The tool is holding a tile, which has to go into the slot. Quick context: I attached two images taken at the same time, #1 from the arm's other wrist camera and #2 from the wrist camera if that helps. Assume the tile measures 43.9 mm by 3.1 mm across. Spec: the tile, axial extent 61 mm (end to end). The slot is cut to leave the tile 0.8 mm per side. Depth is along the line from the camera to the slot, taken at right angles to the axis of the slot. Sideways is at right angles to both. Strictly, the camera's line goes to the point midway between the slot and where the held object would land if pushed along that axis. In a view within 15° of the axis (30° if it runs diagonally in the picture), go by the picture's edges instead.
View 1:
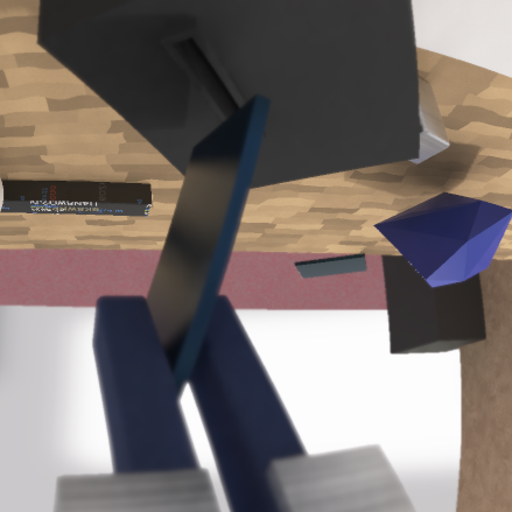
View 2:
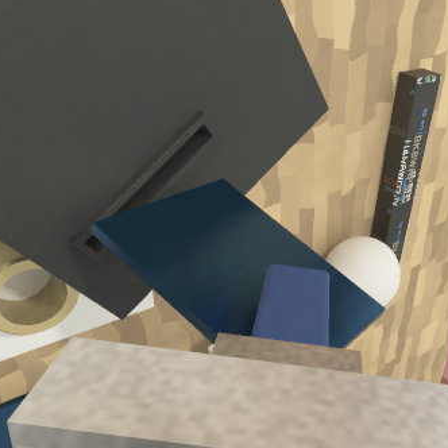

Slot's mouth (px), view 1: [221, 96]
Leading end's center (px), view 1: [226, 126]
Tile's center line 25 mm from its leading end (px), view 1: [197, 228]
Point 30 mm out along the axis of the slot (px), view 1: [234, 212]
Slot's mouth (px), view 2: [150, 188]
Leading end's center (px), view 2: [163, 202]
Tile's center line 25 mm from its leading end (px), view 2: [231, 259]
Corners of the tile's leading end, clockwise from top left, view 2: [92, 222], [222, 177], [220, 186], [91, 232]
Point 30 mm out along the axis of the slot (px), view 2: [207, 236]
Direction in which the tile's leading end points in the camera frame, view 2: [-0.74, -0.62, 0.24]
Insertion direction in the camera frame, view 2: [-0.63, -0.52, 0.58]
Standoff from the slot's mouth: 9 mm
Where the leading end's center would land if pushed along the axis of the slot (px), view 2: [148, 189]
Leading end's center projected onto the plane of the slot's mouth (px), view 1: [221, 95]
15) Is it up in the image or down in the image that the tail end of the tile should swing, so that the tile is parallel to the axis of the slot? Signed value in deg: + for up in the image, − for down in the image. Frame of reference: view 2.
0
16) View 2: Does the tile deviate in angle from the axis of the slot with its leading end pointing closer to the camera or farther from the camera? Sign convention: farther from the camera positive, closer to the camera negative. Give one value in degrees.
-22
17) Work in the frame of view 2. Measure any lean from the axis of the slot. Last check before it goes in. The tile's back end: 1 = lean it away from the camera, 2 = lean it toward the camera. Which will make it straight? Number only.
2
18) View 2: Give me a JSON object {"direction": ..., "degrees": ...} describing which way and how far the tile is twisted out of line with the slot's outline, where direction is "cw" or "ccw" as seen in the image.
{"direction": "cw", "degrees": 41}
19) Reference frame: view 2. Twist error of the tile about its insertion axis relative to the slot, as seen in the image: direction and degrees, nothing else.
clockwise 41°
